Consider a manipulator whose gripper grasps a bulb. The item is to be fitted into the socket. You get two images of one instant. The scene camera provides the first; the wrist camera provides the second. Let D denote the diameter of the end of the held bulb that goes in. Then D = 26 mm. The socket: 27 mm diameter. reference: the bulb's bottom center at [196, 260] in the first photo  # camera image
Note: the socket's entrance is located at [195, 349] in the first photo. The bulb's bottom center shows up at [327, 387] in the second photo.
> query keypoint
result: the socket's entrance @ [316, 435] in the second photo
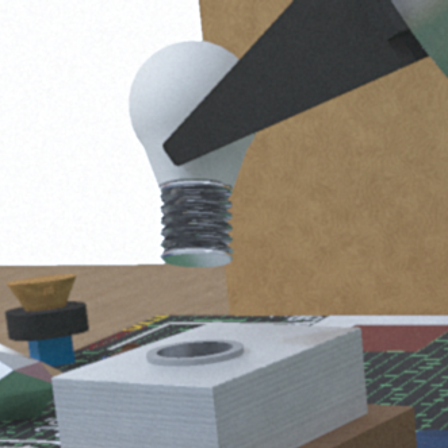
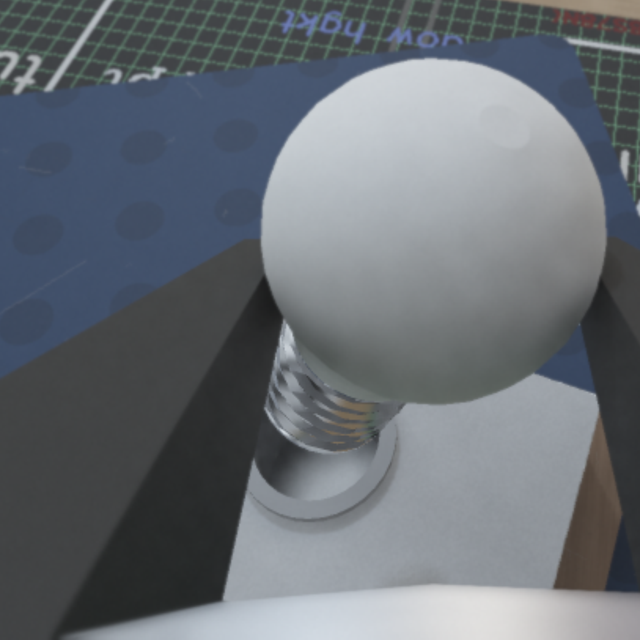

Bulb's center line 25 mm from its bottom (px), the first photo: [195, 190]
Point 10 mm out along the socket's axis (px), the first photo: [192, 321]
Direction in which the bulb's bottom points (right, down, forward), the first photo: [0.03, 1.00, -0.08]
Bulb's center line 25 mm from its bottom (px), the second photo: [368, 326]
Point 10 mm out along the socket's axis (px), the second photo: [310, 417]
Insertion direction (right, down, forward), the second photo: [-0.03, 0.62, 0.79]
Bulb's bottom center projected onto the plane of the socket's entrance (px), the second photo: [341, 446]
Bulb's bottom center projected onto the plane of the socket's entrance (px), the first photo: [205, 345]
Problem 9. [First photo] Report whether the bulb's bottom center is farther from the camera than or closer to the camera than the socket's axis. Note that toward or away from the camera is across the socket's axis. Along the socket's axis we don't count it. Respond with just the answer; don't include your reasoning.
Farther
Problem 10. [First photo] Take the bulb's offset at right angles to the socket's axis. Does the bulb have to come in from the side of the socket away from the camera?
Yes
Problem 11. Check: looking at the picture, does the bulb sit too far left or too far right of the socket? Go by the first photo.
Too far right
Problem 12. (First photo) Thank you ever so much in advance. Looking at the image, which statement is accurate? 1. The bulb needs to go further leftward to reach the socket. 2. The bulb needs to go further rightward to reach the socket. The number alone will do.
1
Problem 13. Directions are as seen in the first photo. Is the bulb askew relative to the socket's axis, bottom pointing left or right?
Left
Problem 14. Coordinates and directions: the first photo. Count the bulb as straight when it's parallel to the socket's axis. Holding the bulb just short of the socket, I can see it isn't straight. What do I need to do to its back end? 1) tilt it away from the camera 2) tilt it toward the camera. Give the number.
2
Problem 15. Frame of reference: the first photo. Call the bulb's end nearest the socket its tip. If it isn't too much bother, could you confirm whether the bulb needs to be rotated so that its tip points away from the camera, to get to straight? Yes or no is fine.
Yes
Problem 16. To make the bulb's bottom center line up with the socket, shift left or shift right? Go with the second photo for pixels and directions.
Left
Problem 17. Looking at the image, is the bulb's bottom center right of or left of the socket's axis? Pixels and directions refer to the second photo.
Right
